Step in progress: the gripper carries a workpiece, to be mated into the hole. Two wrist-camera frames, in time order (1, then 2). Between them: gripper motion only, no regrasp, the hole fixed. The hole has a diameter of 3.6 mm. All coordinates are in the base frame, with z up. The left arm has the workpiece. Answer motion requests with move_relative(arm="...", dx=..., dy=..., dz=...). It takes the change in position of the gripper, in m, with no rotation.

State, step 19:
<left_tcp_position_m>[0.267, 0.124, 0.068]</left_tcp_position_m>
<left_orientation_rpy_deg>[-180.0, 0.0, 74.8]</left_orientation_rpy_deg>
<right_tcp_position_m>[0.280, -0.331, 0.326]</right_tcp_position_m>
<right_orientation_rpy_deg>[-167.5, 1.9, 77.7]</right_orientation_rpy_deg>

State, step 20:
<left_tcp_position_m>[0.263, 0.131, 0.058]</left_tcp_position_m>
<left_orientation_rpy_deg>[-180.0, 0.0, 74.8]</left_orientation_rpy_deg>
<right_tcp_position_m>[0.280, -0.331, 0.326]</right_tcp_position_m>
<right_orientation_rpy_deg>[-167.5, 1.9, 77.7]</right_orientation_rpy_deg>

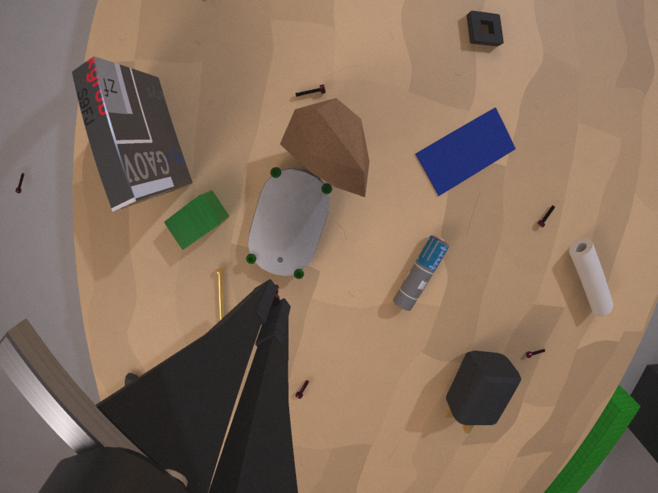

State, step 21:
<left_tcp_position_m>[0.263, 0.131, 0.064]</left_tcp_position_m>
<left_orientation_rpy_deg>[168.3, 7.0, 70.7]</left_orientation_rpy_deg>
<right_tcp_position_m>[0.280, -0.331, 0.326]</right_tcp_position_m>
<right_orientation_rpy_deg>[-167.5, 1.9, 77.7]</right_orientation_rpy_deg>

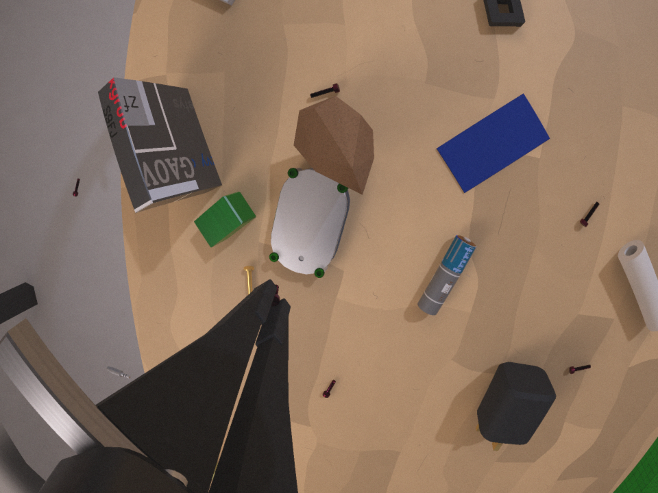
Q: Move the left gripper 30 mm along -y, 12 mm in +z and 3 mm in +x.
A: move_relative(arm="left", dx=0.003, dy=-0.030, dz=0.012)
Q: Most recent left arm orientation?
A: [168.3, 7.0, 70.7]
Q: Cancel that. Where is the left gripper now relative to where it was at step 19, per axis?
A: [-0.004, 0.007, -0.004]
